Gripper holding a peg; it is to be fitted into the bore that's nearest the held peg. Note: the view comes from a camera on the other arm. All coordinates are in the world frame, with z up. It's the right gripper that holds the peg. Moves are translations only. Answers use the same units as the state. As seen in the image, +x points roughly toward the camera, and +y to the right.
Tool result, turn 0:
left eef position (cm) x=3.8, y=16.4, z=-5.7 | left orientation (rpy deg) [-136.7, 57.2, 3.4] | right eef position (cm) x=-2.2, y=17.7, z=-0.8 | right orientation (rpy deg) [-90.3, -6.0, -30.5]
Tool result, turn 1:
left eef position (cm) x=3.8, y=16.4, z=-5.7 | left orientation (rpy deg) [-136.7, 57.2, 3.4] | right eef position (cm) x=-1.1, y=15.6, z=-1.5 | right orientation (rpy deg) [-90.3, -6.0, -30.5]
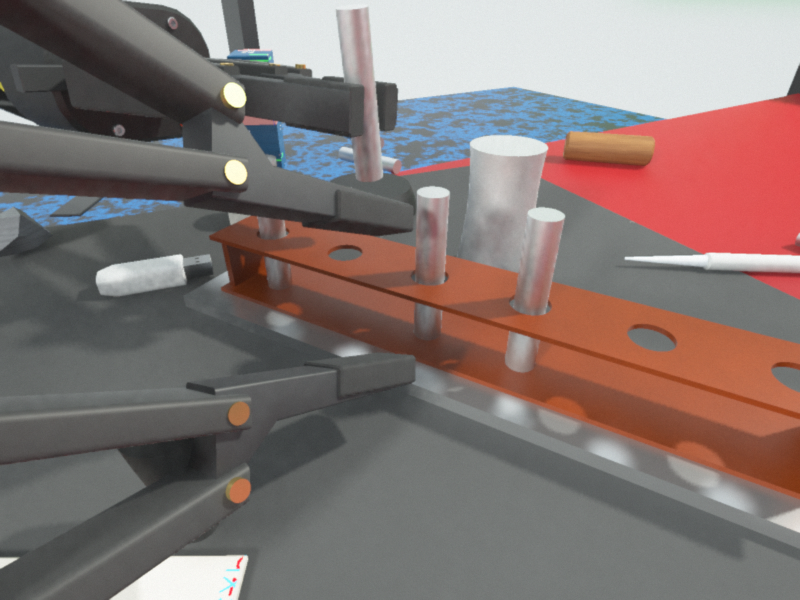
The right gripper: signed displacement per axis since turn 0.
x=1.1, y=-2.1, z=-0.7
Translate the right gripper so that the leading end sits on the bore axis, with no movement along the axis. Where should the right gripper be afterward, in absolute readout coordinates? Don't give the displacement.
x=0.2, y=14.7, z=-1.5
